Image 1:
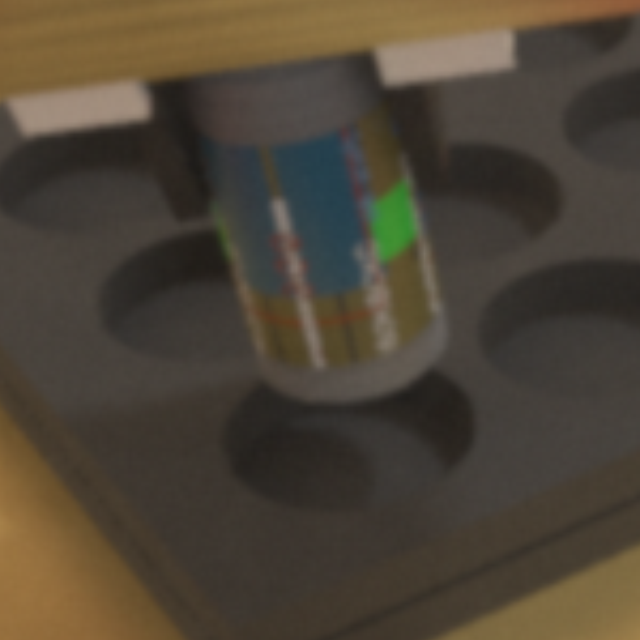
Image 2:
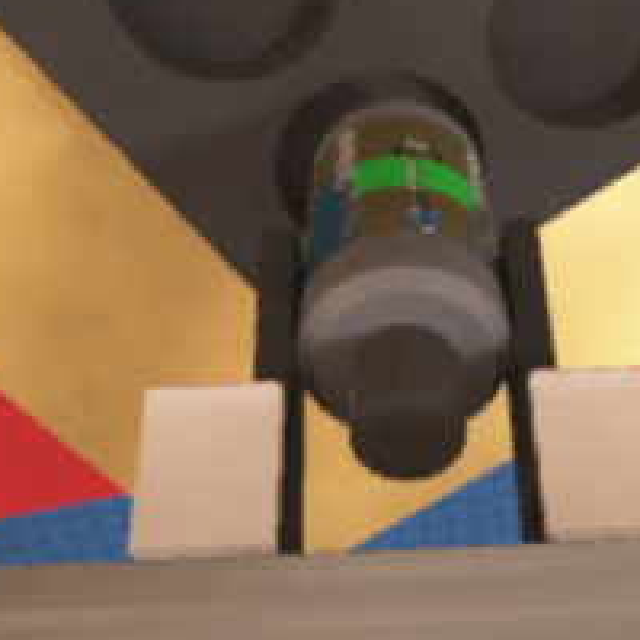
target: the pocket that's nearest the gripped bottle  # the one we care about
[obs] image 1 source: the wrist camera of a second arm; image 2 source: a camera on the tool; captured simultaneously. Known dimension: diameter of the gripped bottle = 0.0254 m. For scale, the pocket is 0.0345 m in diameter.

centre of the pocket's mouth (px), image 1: [349, 429]
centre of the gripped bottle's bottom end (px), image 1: [356, 357]
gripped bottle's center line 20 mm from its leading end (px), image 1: [324, 226]
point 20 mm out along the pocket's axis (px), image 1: [331, 305]
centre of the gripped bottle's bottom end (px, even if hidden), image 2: [396, 171]
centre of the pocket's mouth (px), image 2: [380, 168]
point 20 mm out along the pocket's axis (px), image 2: [394, 234]
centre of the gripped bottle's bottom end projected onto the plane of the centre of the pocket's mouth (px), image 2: [390, 144]
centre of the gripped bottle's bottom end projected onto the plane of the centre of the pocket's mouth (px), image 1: [363, 410]
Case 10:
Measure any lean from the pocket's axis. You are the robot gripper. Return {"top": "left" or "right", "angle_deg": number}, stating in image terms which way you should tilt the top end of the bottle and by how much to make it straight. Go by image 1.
{"top": "right", "angle_deg": 5.2}
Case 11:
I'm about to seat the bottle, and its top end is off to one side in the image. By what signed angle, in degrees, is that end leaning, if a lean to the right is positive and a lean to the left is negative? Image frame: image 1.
-5.2°
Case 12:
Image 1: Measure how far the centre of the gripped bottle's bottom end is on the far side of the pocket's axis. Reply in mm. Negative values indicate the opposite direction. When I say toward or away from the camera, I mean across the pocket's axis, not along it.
3.9
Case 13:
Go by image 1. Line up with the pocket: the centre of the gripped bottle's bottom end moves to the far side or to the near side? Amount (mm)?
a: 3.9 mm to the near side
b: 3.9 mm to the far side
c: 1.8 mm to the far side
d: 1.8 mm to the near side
a
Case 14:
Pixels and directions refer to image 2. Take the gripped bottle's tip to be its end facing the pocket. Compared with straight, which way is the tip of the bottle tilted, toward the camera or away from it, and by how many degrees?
Away from the camera, 2.4°
